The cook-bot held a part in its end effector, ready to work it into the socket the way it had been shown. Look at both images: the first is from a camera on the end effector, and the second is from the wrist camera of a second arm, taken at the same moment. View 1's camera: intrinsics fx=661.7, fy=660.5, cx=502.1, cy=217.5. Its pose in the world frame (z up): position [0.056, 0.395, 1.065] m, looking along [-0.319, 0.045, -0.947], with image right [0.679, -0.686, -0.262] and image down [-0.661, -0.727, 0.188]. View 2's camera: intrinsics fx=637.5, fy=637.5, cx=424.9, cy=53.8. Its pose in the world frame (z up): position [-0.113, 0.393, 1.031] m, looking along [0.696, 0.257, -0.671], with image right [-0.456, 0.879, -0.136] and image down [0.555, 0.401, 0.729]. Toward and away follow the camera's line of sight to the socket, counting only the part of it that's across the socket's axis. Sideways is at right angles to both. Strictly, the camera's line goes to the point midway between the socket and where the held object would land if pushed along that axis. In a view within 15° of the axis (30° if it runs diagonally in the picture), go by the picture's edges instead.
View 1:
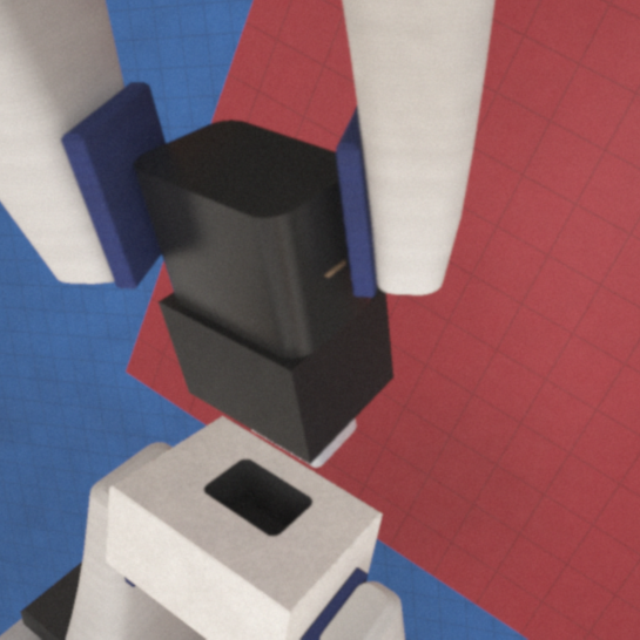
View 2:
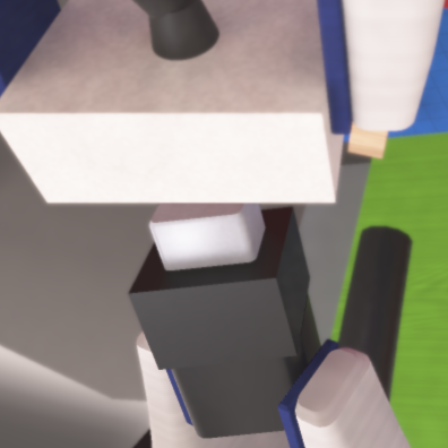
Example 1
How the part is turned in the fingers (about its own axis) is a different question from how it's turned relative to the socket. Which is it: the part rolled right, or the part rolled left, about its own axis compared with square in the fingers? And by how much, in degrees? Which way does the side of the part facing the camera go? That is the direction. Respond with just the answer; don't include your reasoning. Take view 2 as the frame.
29° right
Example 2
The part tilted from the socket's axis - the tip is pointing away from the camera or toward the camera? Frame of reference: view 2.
away
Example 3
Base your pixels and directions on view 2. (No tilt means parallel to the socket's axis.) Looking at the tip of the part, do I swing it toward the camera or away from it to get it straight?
Toward
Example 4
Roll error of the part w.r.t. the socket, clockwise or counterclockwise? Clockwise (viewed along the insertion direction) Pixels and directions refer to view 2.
clockwise
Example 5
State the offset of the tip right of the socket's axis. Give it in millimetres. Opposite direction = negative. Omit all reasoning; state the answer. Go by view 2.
-5.0
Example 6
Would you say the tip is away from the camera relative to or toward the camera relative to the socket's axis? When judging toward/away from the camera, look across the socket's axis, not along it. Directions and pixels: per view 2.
away
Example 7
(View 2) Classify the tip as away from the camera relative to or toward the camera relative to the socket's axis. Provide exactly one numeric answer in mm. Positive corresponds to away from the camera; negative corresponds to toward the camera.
2.8
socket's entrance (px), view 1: (259, 495)
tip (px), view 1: (302, 427)
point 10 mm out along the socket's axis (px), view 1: (266, 446)
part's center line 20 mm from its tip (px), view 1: (281, 327)
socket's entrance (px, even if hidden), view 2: (215, 128)
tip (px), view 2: (202, 201)
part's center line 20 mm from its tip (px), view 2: (232, 296)
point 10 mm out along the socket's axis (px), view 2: (229, 173)
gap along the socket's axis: 16.9 mm
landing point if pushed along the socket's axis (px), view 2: (173, 127)
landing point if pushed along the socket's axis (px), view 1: (287, 512)
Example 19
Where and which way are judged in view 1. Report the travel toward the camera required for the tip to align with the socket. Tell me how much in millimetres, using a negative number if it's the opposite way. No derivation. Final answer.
-3.3
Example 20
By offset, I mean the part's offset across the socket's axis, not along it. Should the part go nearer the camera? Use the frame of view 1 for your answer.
No
